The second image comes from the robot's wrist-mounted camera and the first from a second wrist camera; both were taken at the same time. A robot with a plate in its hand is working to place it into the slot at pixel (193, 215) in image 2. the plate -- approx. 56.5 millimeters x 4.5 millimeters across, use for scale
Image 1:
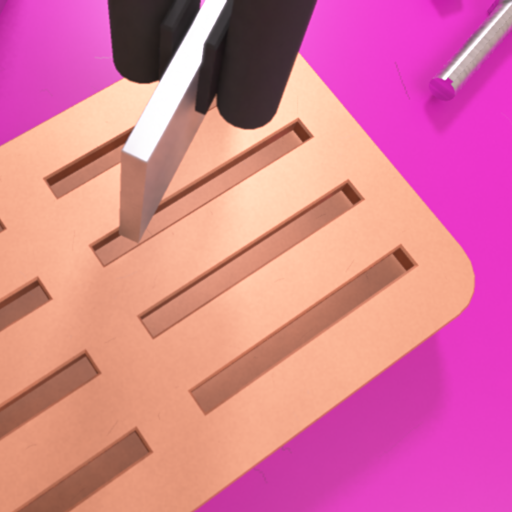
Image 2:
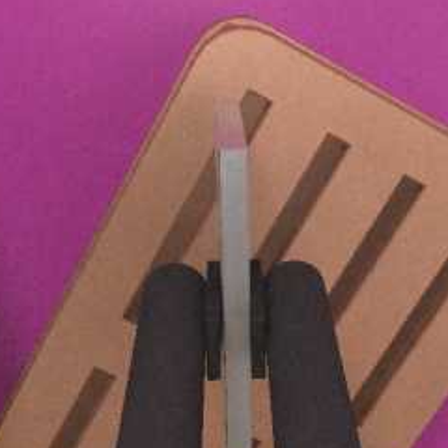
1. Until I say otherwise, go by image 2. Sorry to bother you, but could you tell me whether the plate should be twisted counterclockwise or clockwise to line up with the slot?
Clockwise

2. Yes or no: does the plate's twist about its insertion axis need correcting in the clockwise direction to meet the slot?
Yes

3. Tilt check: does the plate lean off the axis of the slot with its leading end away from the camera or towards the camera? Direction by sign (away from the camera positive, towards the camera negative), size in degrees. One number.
0

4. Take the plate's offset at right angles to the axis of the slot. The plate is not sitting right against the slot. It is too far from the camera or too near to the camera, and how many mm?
Too far from the camera, by 2.1 mm.
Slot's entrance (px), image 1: [158, 126]
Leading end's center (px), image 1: [186, 130]
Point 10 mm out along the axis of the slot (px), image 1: [161, 103]
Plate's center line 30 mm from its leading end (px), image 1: [203, 47]
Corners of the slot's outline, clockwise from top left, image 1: [45, 178], [250, 61], [263, 77], [57, 196]
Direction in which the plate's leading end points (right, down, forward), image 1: [-0.06, 0.31, 0.95]
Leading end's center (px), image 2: [229, 235]
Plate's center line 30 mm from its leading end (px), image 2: [234, 296]
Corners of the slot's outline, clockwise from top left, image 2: [249, 91], [271, 103], [142, 329], [121, 319]
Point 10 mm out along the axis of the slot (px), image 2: [193, 232]
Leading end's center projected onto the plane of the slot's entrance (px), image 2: [227, 223]
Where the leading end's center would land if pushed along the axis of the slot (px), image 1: [183, 146]
